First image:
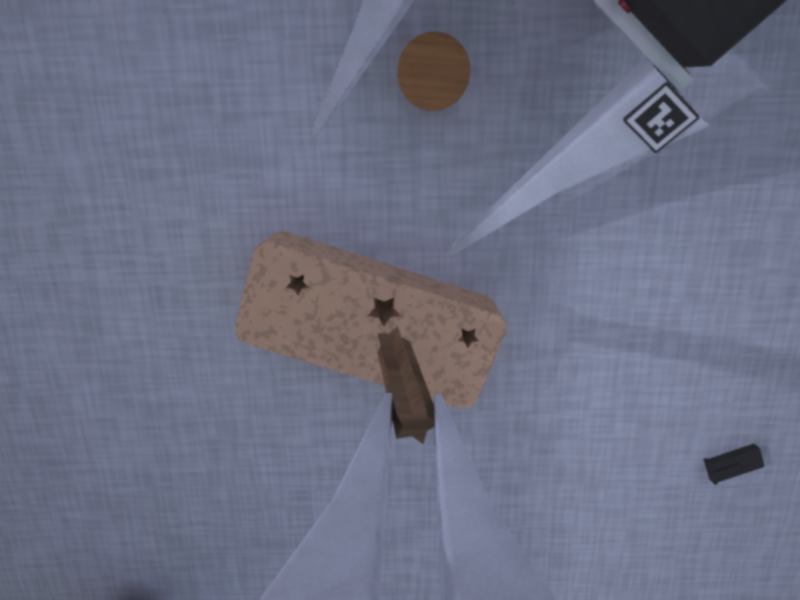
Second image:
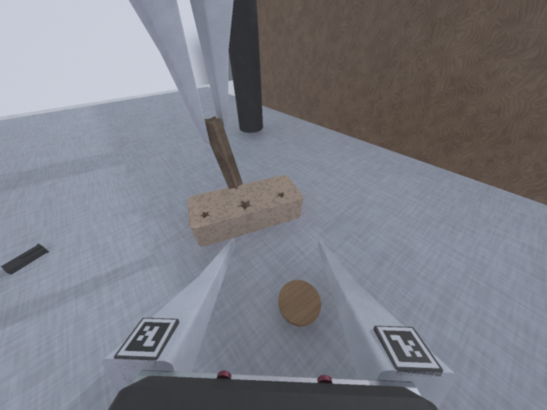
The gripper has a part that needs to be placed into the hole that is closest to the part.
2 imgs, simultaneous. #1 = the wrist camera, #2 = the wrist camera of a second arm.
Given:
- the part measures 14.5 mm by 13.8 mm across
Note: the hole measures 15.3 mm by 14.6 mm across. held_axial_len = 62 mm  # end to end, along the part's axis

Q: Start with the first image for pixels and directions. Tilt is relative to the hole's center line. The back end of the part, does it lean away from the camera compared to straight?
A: Yes

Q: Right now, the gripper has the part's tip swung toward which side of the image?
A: Left

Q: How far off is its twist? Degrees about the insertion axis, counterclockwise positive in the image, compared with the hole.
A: +18

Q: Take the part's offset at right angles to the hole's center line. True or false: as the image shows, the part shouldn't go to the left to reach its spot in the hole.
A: False

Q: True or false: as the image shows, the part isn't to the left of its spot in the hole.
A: True

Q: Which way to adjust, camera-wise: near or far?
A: Near.

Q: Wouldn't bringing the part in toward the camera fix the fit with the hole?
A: Yes
